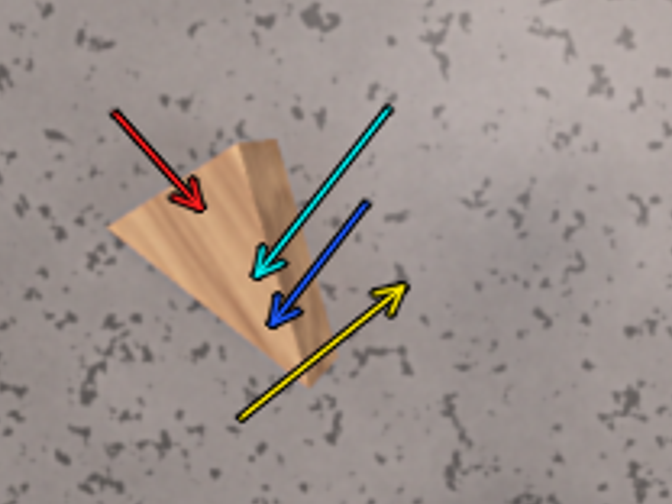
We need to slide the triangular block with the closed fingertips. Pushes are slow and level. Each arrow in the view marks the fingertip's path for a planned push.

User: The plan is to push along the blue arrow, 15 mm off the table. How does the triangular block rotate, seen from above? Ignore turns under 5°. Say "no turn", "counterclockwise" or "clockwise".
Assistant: clockwise
